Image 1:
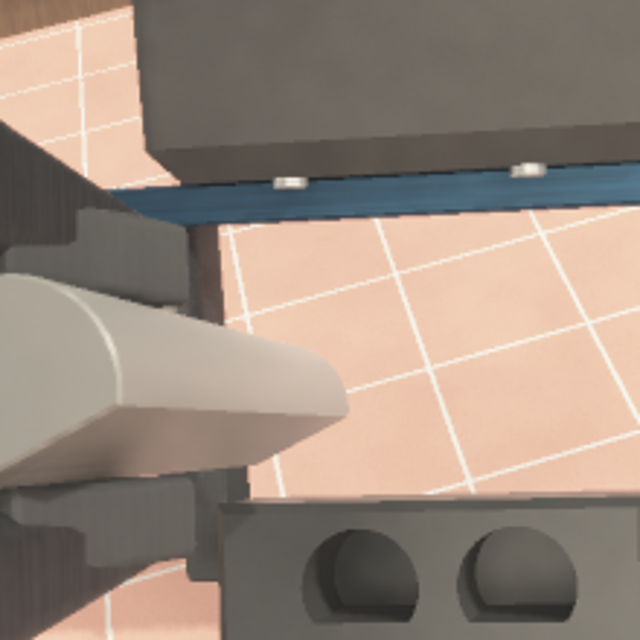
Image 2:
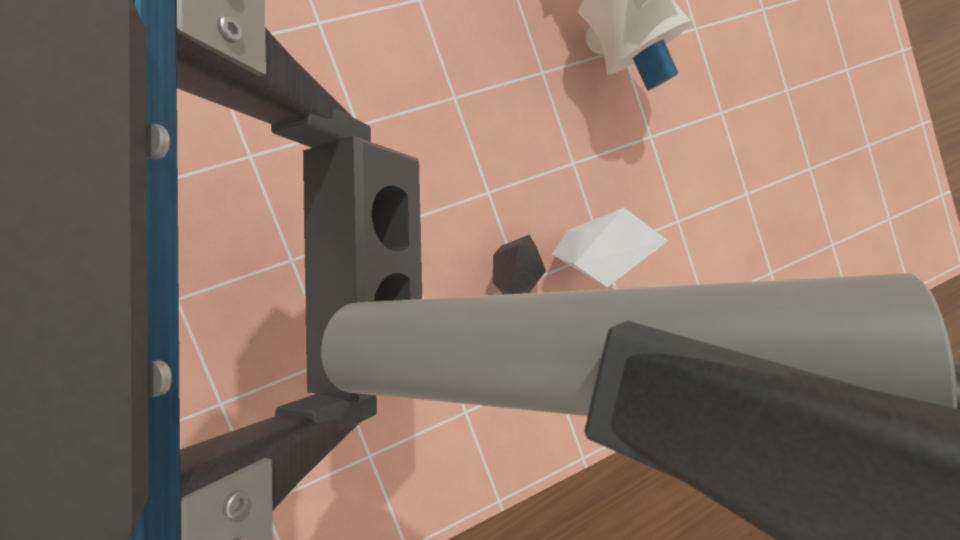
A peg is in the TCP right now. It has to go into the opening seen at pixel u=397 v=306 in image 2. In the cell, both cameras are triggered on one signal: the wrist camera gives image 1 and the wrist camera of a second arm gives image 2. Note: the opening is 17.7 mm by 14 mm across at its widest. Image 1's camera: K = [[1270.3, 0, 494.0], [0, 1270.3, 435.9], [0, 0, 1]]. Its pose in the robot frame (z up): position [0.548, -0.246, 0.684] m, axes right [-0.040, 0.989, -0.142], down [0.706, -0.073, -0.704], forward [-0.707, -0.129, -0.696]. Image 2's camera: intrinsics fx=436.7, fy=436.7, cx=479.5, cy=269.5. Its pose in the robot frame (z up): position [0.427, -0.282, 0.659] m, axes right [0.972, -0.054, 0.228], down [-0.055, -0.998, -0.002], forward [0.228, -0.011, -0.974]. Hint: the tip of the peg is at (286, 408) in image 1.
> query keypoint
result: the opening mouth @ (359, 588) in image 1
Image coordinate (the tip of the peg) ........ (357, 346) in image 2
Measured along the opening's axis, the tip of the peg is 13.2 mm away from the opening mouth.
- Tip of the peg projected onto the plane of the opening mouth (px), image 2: (313, 343)
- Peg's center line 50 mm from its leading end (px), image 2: (610, 352)
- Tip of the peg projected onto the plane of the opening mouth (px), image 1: (312, 410)

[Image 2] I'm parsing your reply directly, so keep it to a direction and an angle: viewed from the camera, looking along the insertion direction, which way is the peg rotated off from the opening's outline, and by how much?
counterclockwise 26°

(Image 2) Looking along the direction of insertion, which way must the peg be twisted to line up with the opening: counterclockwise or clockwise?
clockwise
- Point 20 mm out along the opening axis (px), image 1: (324, 607)

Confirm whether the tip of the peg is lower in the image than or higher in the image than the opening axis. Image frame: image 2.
Lower

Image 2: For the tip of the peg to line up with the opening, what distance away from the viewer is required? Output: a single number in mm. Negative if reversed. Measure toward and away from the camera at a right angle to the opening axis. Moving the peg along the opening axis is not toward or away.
+25.7

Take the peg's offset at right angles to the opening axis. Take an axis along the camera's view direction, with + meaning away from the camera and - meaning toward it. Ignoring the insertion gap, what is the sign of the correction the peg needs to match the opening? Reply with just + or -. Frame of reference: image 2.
+
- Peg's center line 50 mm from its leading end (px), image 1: (157, 400)
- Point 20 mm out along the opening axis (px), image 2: (459, 306)

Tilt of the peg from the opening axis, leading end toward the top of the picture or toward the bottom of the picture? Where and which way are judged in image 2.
Down
